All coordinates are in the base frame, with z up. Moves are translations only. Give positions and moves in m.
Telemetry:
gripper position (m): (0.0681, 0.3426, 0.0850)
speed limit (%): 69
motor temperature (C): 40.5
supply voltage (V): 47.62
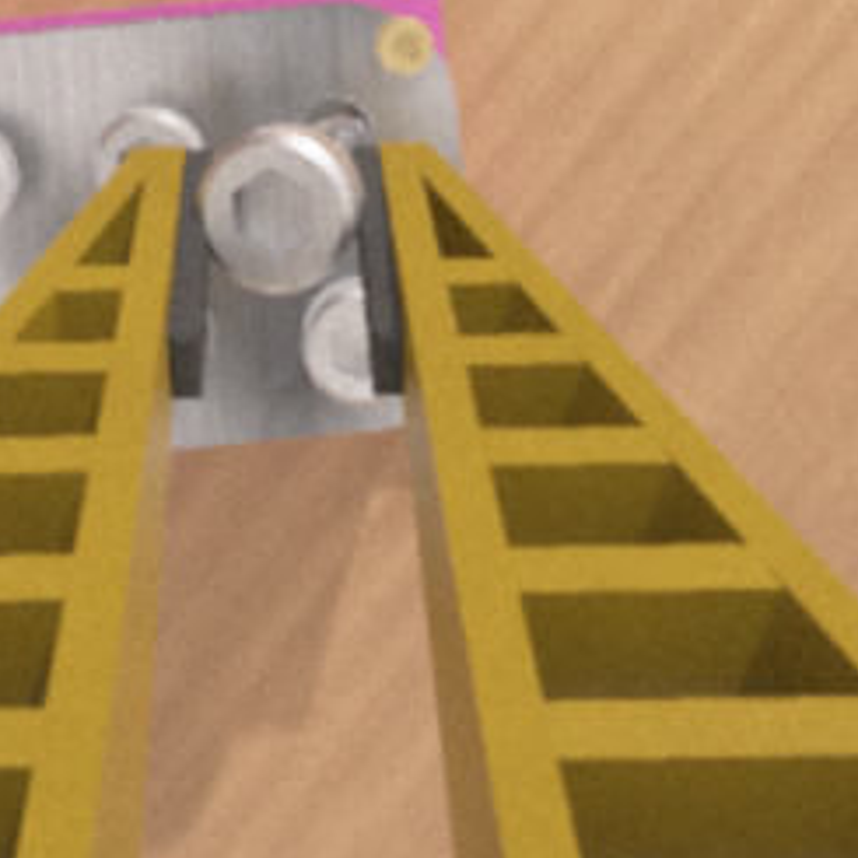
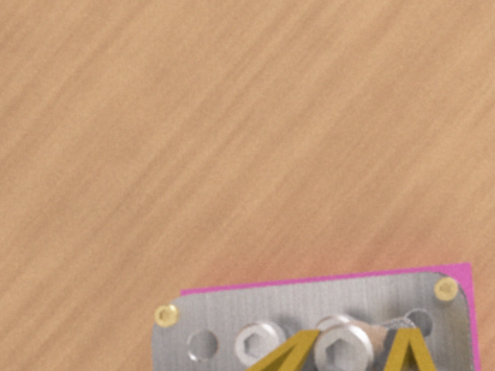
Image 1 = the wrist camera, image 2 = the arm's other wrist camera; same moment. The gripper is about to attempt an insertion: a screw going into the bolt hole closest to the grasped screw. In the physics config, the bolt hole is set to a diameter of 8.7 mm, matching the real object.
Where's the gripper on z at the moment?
0.0850 m
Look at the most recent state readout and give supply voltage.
47.62 V
